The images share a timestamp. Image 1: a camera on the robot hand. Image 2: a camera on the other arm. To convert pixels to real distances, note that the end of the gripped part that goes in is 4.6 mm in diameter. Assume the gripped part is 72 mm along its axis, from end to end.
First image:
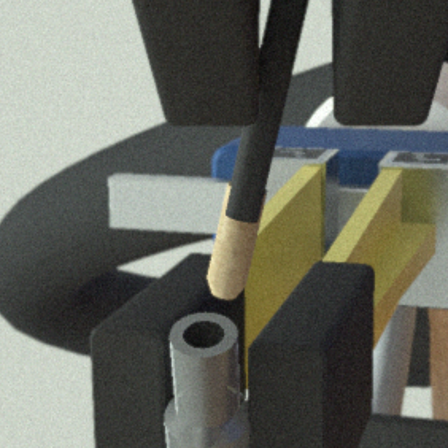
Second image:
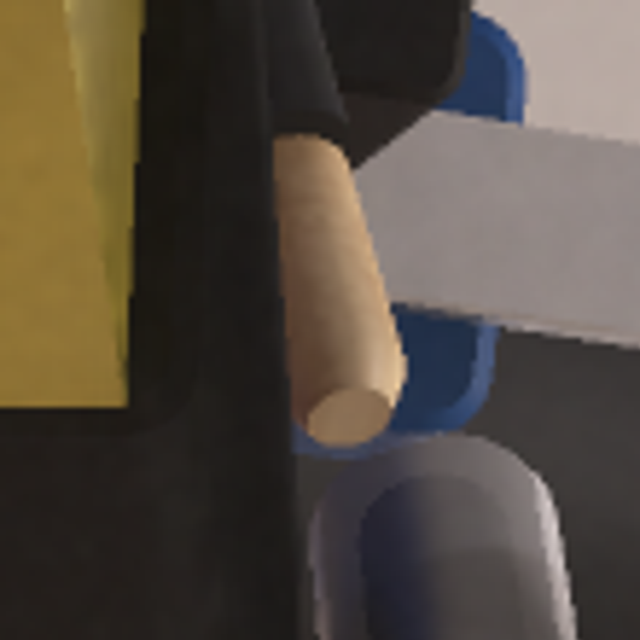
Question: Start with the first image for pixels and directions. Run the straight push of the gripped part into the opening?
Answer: No. Swing the gripped part's rear end 15 degrees to the left and 15 degrees nearer to the camera, pivoting on its leading end. Shift the gripped part 3 mm to the left. Then guide it straight in.
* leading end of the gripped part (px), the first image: (223, 293)
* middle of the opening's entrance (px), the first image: (203, 334)
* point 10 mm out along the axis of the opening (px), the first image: (199, 266)
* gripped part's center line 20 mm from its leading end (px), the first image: (260, 128)
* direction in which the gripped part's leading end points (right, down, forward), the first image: [-0.22, 0.94, 0.26]
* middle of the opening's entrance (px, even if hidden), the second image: (434, 539)
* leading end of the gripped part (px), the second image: (349, 417)
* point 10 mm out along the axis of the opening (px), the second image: (413, 371)
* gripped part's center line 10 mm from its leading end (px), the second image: (285, 187)
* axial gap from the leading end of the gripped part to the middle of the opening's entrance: 6 mm
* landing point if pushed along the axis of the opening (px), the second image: (359, 514)
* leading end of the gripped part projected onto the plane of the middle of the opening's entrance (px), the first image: (225, 331)
